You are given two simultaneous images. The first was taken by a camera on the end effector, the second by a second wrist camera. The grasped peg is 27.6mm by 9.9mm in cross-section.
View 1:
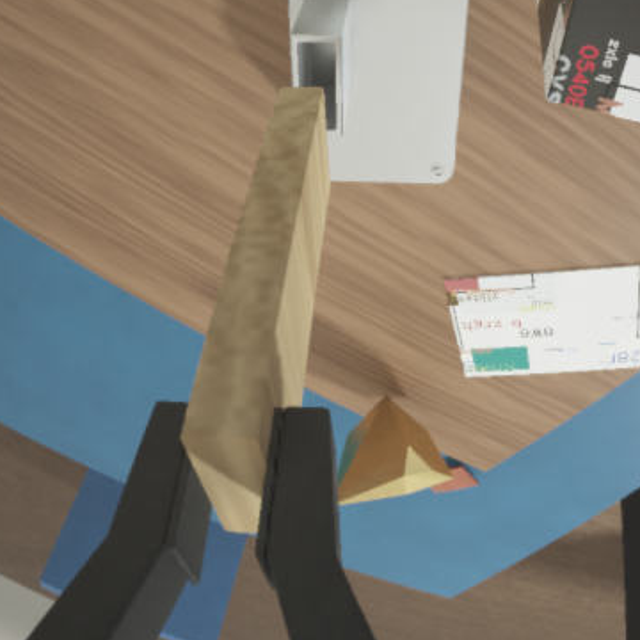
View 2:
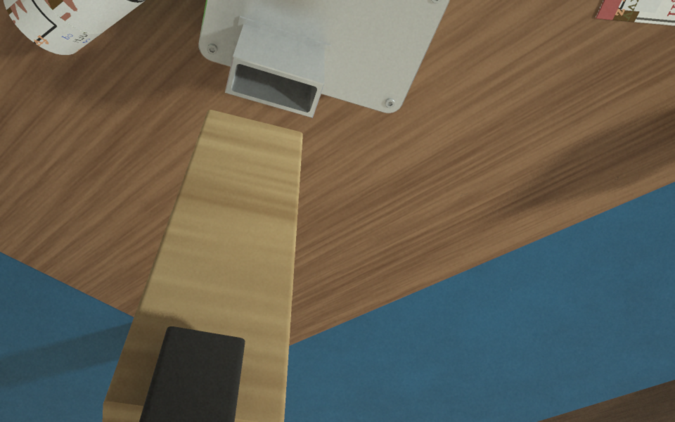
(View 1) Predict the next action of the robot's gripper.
Shift the grasped peg 4.1 mm to the far side. Then slide it straight in.
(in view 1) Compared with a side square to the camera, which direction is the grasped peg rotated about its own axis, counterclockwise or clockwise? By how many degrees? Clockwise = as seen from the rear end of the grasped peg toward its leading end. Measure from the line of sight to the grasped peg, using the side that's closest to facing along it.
15° counterclockwise
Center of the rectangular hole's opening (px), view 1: (317,87)
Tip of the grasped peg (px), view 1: (306,139)
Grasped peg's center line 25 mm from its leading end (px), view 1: (291,204)
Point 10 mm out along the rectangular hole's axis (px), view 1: (313,104)
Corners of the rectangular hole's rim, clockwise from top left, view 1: (296,41), (335,41), (337,131), (301,130)
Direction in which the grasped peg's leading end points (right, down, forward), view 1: [-0.02, -0.63, 0.77]
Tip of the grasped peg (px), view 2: (253,135)
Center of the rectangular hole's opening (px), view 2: (274,88)
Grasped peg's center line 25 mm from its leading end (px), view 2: (242,187)
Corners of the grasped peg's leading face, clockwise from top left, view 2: (207,108), (303,132), (295,160), (202,138)
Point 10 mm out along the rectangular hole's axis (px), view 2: (272,102)
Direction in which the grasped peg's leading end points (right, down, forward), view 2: [-0.02, -0.63, 0.77]
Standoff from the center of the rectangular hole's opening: 34.2 mm
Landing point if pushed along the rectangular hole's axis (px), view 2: (263,82)
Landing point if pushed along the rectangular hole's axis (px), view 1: (321,75)
